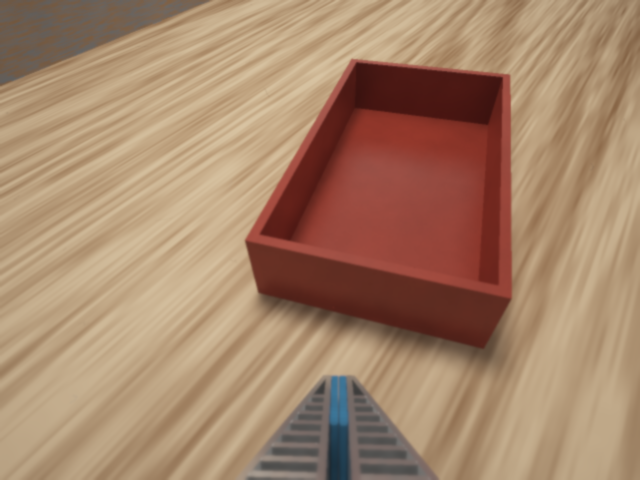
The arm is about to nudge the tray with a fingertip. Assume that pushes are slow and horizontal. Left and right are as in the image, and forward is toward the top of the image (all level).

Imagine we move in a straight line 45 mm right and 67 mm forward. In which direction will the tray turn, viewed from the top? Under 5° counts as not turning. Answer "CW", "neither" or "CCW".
CCW

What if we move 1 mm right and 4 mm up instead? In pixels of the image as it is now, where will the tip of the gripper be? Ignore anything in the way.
(341, 396)

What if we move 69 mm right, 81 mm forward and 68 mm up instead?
(538, 76)

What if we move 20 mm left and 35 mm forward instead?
(284, 311)

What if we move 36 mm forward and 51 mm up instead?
(335, 212)
